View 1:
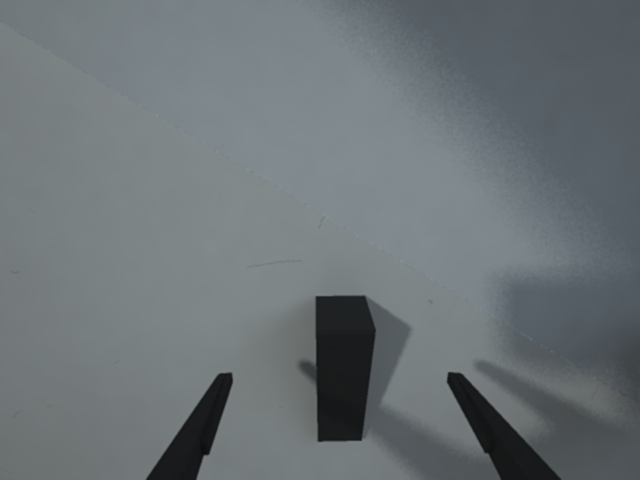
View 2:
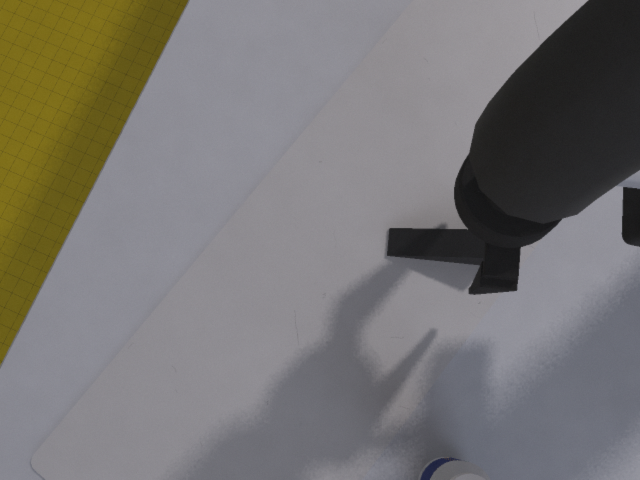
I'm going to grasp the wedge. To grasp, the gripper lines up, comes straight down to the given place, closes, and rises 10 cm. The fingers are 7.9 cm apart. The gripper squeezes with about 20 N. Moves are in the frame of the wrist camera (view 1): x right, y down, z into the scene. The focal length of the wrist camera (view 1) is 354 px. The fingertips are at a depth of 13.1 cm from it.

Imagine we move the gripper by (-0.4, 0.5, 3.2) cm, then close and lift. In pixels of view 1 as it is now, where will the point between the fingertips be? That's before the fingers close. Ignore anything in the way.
(328, 360)

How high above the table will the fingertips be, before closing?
0.6 cm

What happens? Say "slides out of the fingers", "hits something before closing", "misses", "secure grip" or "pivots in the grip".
secure grip

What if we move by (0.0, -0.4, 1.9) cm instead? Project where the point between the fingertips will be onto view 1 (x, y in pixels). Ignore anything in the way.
(337, 349)

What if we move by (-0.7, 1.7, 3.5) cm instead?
(320, 385)

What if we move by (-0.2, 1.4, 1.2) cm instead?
(334, 399)

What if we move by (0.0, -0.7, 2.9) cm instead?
(336, 335)

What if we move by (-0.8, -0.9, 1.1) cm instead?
(319, 344)
